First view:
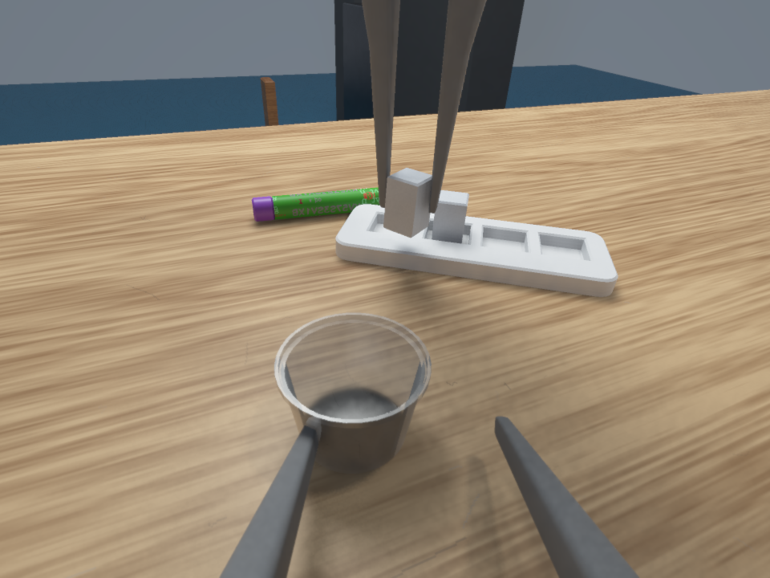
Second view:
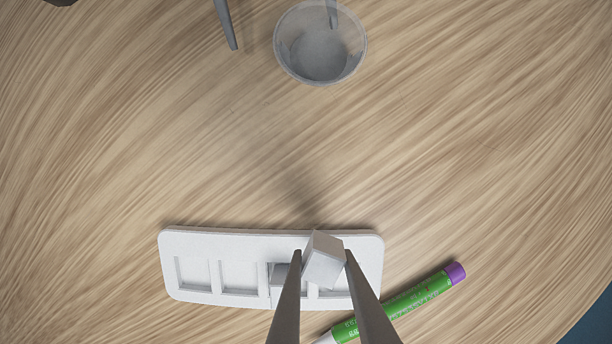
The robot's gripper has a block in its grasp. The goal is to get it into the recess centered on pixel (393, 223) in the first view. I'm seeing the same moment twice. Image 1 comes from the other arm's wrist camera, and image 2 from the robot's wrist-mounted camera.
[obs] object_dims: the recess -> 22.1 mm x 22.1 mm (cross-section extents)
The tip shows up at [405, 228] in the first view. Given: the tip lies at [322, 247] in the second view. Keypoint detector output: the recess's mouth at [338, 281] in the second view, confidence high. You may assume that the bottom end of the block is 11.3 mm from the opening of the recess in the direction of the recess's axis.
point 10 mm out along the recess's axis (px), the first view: [394, 205]
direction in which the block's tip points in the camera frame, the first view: [-0.07, 0.83, 0.56]
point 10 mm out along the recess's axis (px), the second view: [340, 290]
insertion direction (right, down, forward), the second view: [0.01, -0.12, 0.99]
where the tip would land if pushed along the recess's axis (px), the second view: [321, 239]
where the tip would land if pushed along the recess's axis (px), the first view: [404, 249]
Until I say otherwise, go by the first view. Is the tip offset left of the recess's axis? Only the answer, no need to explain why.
no
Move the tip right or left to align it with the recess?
left
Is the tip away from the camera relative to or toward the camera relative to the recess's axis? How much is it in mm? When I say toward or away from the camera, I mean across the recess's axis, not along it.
toward, 26.9 mm
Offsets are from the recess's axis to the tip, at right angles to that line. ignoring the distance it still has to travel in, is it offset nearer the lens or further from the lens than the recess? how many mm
nearer the lens, 26.9 mm
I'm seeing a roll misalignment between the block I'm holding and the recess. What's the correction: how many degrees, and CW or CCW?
22° CCW
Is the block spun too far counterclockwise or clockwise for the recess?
Clockwise
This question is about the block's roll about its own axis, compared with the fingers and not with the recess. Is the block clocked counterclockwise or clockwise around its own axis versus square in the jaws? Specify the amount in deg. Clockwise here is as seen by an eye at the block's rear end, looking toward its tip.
clockwise, 22 degrees
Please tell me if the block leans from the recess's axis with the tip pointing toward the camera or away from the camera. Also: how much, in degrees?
toward, 1 degree
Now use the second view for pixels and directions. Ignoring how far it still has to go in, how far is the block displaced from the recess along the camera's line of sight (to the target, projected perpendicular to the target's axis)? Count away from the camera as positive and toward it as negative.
-27.0 mm
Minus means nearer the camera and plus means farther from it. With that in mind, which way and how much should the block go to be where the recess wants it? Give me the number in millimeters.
+27.0 mm
